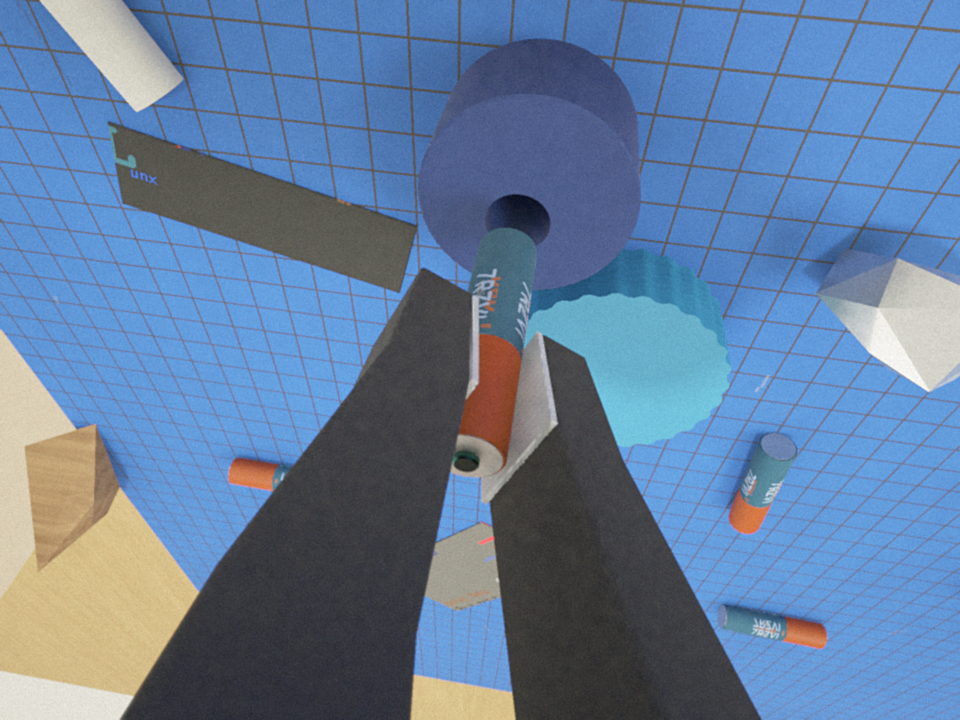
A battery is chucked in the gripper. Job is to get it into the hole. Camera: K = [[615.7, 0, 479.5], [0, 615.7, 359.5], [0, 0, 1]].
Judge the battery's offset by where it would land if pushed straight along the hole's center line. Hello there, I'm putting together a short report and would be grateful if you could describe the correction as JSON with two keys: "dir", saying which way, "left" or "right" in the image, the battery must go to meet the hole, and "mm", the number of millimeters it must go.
{"dir": "right", "mm": 0.7}
